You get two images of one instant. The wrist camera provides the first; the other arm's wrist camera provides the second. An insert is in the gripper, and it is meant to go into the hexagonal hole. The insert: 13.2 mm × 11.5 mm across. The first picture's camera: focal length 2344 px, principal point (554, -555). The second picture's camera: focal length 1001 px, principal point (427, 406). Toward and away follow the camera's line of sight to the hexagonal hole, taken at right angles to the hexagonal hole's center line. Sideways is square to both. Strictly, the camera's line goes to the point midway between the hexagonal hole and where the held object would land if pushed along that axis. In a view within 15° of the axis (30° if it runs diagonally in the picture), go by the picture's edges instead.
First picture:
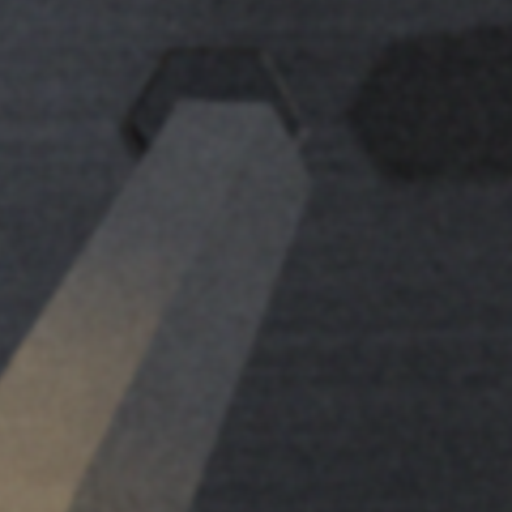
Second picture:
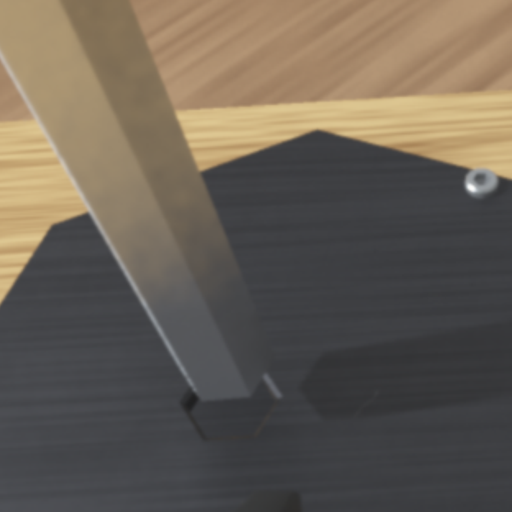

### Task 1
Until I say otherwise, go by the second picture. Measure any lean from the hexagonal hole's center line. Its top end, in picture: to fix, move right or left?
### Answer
right
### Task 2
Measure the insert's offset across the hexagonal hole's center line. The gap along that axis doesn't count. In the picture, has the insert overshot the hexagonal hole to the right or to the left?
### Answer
It has overshot to the right.
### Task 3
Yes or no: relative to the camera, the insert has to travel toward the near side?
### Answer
No
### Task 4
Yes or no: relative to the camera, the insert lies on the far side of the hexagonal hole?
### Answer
No
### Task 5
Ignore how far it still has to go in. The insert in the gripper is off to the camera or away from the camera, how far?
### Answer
To the camera, 1 mm.
